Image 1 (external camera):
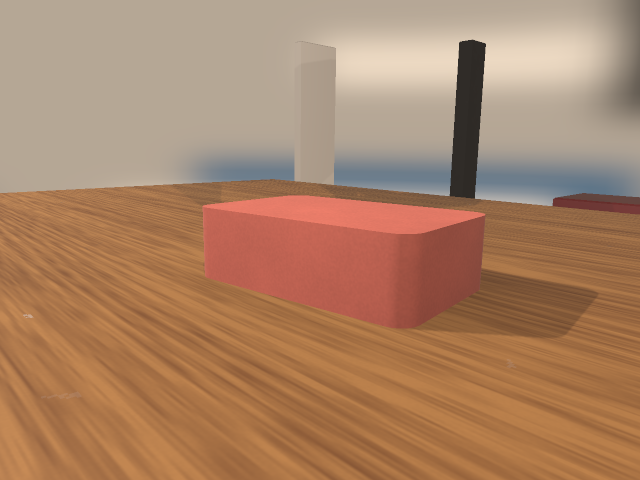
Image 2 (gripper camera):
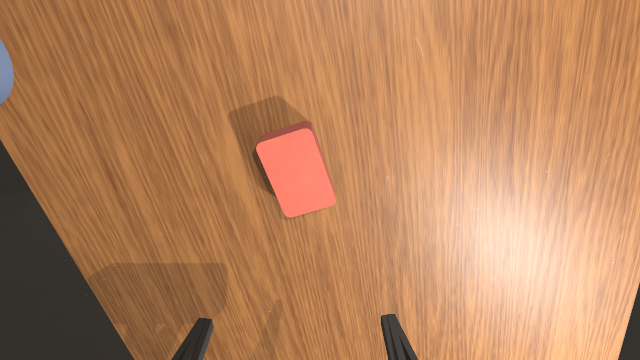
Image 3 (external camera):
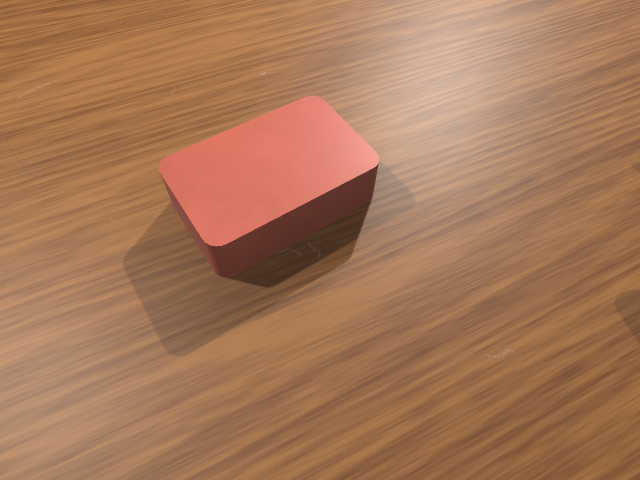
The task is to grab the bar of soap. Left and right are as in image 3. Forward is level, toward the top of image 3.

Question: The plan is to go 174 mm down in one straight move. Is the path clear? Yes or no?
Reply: Yes
